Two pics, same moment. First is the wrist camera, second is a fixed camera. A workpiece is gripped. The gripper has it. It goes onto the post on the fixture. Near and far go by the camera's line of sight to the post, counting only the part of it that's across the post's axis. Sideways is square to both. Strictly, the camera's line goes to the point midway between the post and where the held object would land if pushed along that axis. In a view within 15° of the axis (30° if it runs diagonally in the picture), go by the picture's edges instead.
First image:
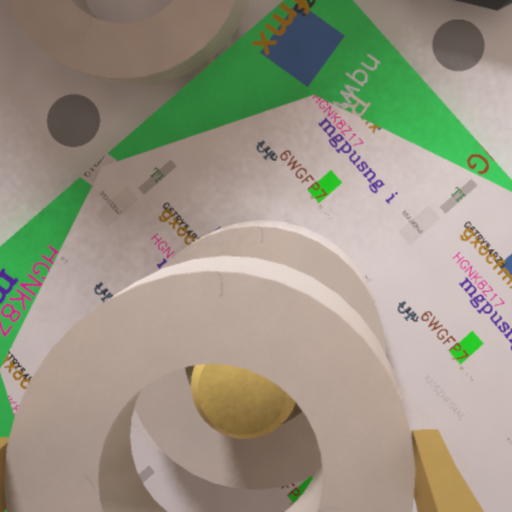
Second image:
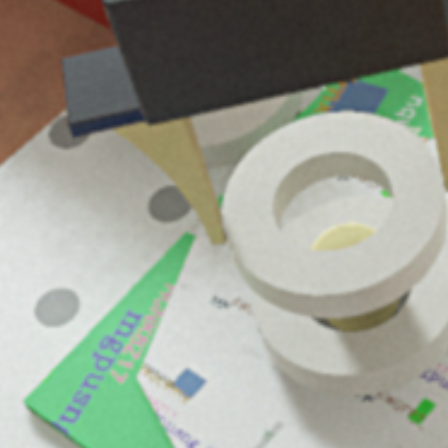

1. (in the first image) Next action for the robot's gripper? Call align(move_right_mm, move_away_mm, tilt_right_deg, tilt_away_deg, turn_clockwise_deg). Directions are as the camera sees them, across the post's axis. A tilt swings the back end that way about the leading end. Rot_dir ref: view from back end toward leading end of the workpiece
align(-0.3, -1.0, 0, 0, 0)
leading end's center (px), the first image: [227, 433]
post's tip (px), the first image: [243, 389]
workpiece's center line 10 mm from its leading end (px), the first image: [213, 469]
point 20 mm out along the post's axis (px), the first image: [220, 446]
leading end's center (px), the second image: [339, 225]
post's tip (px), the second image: [346, 251]
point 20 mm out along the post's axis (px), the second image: [335, 210]
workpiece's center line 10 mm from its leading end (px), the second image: [333, 204]
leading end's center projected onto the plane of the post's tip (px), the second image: [347, 254]
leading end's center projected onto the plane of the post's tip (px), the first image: [242, 393]
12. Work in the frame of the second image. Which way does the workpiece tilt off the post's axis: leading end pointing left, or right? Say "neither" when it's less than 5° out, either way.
neither
